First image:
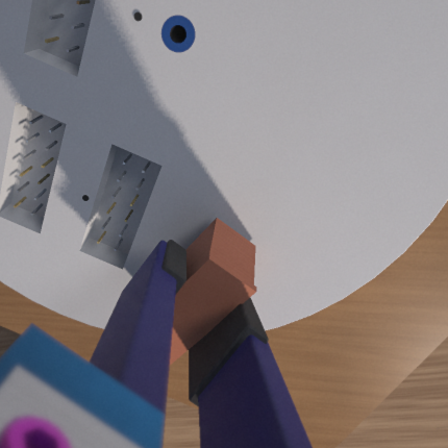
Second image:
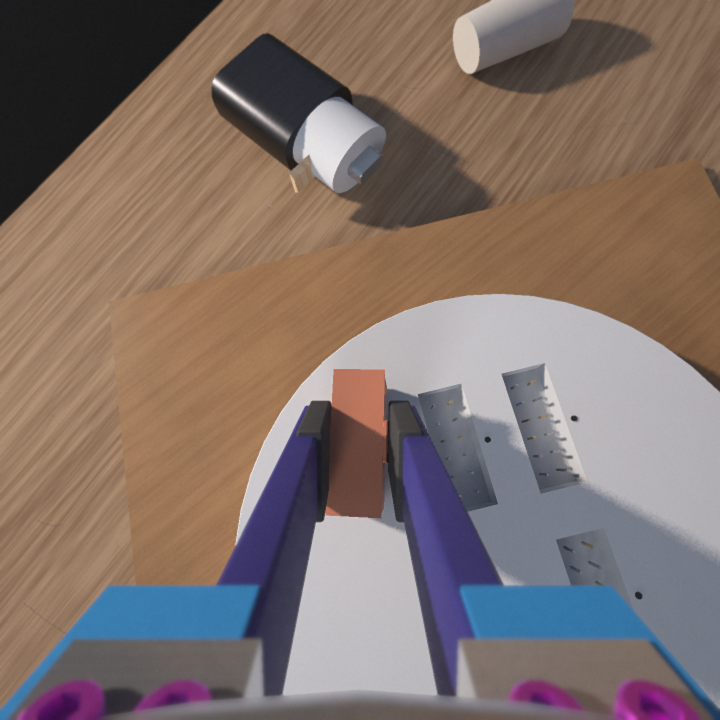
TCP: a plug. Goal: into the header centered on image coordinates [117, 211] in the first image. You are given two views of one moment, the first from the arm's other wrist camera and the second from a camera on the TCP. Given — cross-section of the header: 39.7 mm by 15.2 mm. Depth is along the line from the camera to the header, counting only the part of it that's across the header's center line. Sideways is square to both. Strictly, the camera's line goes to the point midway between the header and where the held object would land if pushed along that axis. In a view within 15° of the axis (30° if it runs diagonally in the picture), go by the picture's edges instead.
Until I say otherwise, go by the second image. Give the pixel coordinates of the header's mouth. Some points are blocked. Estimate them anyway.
x=456, y=447
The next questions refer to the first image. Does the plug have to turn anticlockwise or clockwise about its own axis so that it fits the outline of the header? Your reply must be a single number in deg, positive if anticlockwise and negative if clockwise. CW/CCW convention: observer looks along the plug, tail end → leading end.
16
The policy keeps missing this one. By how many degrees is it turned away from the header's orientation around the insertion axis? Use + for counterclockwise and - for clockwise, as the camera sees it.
-16°
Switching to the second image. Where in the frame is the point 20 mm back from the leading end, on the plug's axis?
x=356, y=440
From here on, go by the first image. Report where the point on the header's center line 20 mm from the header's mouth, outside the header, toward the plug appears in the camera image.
x=93, y=246
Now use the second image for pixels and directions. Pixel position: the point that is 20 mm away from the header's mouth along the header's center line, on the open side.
x=468, y=444
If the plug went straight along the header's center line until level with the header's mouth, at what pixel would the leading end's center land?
x=363, y=444
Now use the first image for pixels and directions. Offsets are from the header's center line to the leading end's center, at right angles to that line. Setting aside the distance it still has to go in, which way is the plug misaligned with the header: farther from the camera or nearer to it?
Farther
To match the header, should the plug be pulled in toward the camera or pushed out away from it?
Pulled in
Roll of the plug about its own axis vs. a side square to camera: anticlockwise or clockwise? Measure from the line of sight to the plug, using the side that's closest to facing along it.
Clockwise
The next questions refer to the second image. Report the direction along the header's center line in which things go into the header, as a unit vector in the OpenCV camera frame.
[0.05, 0.24, 0.97]
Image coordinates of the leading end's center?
x=363, y=444
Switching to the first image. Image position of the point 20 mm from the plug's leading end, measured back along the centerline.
x=186, y=315
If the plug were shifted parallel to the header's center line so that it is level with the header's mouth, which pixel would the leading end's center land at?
x=196, y=268
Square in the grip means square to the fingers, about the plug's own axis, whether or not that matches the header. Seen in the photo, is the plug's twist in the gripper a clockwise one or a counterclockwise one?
It's a clockwise twist.
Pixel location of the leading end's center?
x=196, y=270
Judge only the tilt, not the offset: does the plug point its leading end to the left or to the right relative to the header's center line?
Left
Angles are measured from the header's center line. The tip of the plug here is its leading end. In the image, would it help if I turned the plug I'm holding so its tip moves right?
Yes
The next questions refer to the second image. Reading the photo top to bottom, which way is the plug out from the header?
Toward the top
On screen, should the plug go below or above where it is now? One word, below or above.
below
